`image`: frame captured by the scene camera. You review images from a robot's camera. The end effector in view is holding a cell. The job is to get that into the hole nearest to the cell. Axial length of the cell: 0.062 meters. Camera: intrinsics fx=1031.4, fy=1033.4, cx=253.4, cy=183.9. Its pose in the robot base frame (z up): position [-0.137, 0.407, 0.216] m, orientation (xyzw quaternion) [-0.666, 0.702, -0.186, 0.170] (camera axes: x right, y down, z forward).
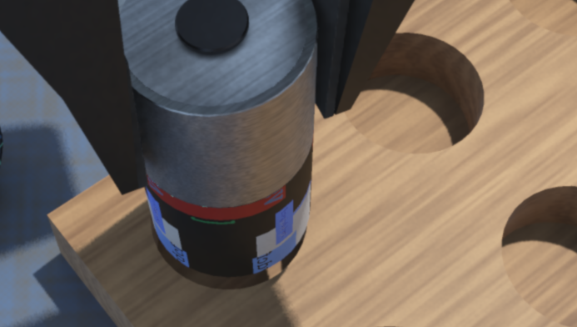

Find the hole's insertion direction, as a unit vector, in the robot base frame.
[0.00, 0.00, -1.00]
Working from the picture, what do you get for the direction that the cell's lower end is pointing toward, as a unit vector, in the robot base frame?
[0.01, -0.04, -1.00]
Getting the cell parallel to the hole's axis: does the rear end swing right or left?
Right
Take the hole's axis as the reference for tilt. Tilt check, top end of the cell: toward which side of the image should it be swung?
Right
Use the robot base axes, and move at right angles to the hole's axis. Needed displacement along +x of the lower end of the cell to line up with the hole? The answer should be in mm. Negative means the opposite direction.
1.4
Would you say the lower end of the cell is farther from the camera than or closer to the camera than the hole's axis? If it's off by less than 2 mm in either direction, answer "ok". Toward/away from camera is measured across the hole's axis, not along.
ok
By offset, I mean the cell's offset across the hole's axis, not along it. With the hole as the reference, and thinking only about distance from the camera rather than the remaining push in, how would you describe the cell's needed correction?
Further from the camera
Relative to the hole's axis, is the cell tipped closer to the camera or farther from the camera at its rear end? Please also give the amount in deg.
1° closer
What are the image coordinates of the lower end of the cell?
[231, 204]
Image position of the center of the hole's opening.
[229, 217]
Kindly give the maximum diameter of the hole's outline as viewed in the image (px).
156
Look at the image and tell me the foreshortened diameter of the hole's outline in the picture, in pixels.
138
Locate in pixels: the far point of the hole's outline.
[227, 150]
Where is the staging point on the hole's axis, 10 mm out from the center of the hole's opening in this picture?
[228, 194]
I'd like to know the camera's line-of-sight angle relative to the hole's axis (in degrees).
27
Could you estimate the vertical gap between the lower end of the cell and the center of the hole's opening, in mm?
8.3
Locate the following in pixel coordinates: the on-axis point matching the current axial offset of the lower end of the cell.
[228, 198]
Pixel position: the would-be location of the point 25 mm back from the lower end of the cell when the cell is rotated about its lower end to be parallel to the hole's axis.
[229, 141]
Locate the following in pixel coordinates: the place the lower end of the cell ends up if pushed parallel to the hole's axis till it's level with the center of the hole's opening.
[231, 222]
